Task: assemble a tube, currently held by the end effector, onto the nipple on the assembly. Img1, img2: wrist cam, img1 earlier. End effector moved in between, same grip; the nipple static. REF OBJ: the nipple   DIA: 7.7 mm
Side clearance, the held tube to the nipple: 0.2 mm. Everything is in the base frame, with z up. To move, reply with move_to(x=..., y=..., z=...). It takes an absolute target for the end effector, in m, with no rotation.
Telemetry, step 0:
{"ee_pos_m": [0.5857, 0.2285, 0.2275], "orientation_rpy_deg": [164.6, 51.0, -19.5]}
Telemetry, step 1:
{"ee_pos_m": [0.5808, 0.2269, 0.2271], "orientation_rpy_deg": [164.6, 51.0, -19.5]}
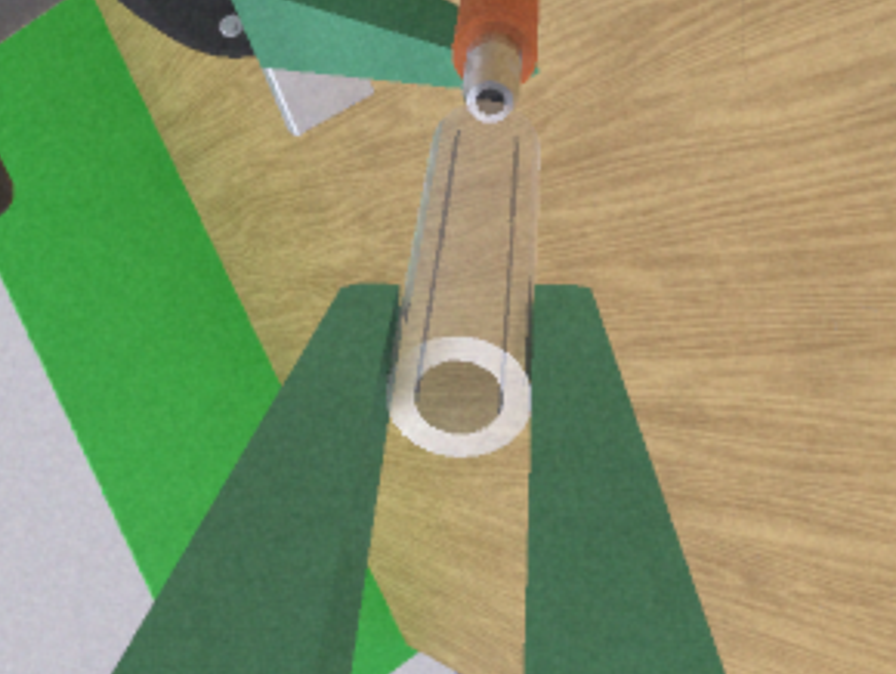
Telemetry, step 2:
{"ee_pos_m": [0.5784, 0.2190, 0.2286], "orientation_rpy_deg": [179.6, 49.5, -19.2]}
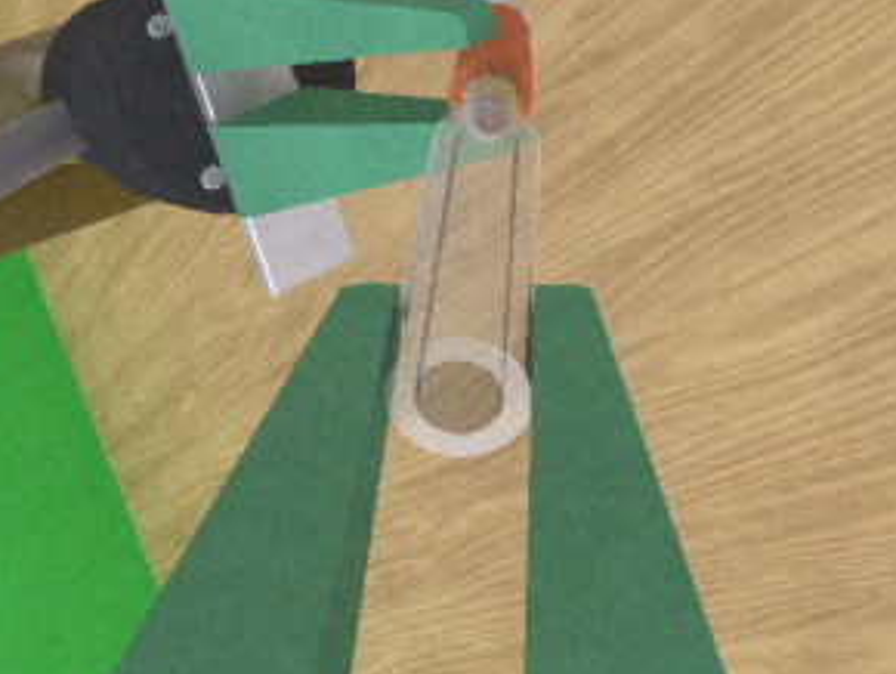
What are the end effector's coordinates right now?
[0.5784, 0.2190, 0.2286]
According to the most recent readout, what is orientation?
[179.6, 49.5, -19.2]
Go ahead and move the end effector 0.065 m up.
move_to(x=0.5784, y=0.2190, z=0.2936)
